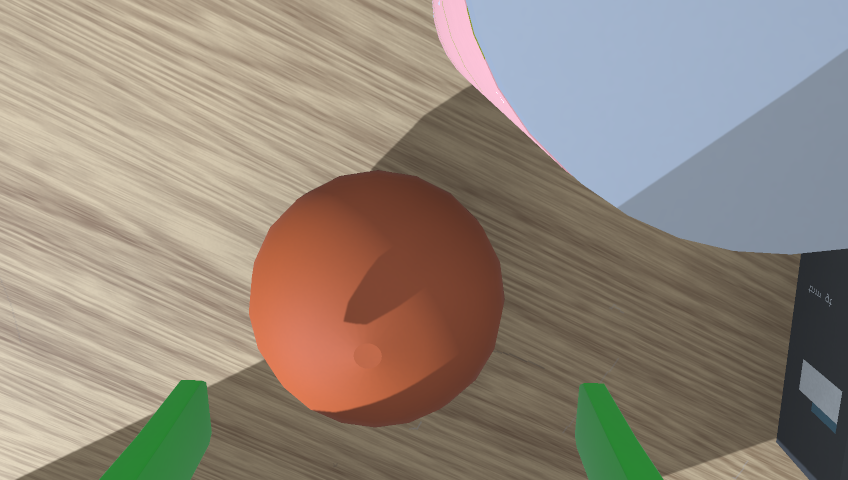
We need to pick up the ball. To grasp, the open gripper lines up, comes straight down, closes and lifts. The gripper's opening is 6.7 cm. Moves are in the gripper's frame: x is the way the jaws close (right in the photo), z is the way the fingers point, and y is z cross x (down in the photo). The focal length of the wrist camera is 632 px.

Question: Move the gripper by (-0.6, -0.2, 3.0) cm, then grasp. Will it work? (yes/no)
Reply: no

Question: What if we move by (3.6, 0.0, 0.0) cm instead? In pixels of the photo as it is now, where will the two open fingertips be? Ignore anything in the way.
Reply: (408, 409) and (776, 411)

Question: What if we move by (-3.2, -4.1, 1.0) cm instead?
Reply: (27, 174) and (404, 177)
